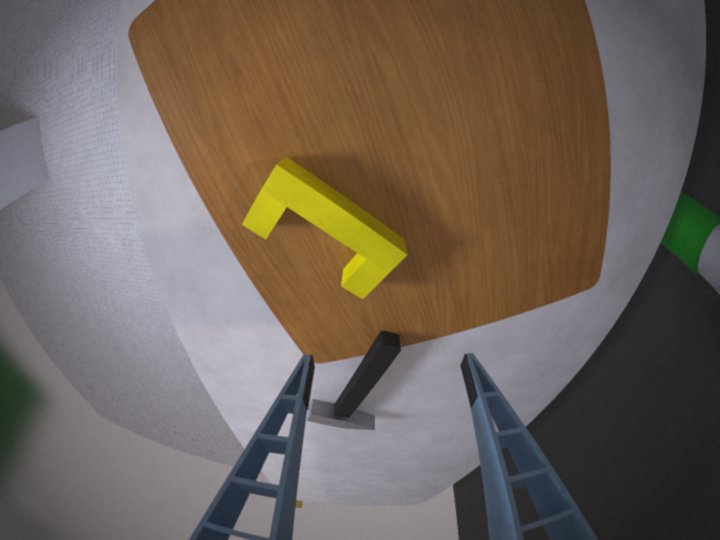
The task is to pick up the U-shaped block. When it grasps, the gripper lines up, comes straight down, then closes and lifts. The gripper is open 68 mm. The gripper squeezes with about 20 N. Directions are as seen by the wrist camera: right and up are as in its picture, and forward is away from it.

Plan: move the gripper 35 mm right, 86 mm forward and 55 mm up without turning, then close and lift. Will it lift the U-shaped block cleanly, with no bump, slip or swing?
No
